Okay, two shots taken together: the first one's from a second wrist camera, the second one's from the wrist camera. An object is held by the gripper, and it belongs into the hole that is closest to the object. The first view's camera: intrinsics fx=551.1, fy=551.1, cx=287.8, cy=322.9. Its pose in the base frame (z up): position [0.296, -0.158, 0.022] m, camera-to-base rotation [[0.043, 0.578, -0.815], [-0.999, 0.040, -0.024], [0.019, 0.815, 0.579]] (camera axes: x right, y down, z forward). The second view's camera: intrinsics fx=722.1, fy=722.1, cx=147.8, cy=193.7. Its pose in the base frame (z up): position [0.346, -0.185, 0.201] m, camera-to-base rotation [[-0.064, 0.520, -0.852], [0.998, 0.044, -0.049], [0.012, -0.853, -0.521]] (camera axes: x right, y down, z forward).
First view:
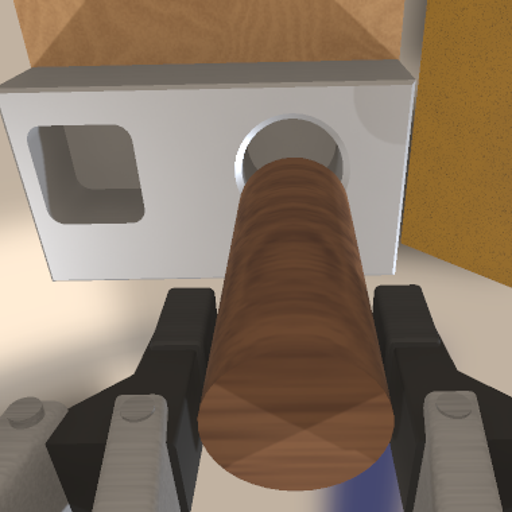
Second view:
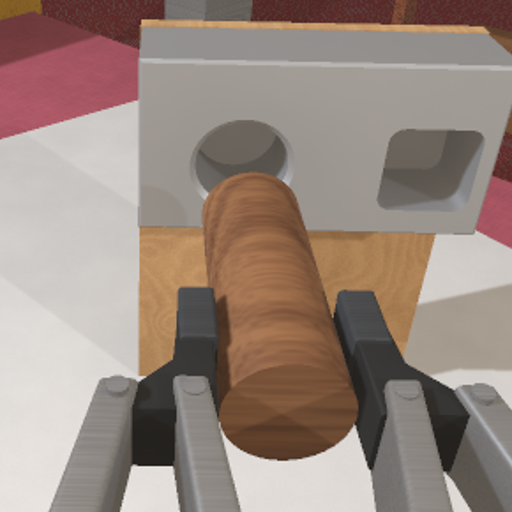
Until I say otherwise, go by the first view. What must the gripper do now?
It's lined up and straight, so guide it straight in.
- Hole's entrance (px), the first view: [292, 173]
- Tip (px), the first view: [293, 211]
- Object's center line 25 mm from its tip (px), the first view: [294, 257]
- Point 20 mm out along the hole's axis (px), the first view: [293, 198]
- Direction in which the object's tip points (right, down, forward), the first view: [0.00, -0.58, 0.81]
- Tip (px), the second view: [250, 214]
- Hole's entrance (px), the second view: [242, 167]
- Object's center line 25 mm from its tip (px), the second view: [259, 263]
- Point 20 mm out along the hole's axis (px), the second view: [247, 198]
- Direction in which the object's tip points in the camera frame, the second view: [0.02, -0.52, 0.85]
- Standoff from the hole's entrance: 28.9 mm
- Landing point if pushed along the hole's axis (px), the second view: [242, 167]
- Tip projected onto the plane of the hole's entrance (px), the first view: [292, 172]
